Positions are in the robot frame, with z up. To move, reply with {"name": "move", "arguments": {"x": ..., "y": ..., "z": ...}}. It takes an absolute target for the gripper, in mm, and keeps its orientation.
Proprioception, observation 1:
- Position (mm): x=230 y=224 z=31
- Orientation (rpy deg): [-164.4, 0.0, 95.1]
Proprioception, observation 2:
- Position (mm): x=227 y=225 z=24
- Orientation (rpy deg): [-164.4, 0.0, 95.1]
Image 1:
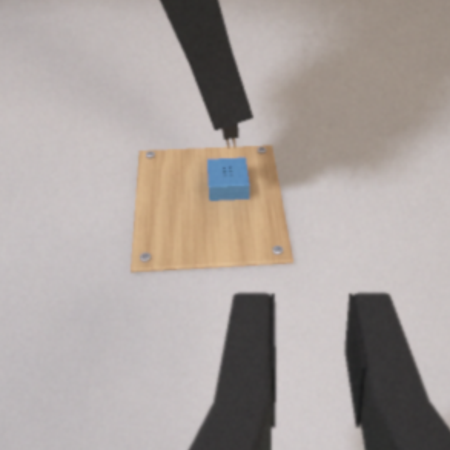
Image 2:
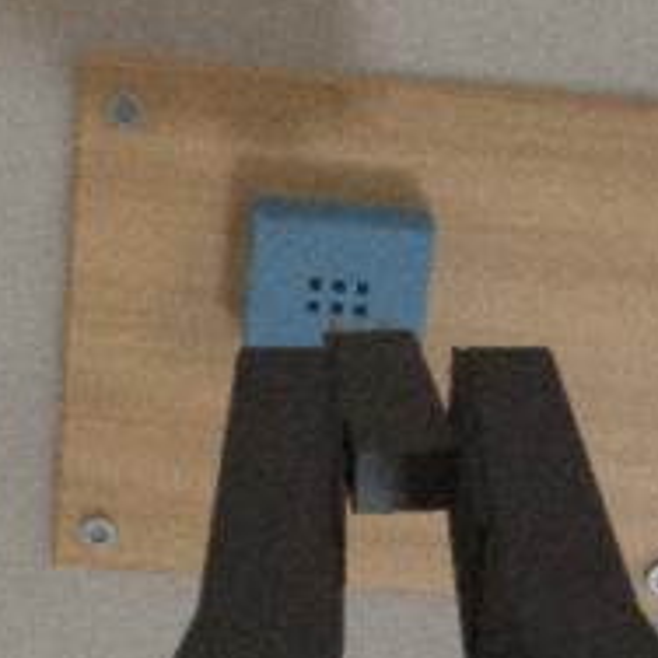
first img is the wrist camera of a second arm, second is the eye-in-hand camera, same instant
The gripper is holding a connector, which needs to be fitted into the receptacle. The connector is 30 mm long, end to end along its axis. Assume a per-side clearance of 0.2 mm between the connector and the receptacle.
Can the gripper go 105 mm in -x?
{"name": "move", "arguments": {"x": 122, "y": 225, "z": 24}}
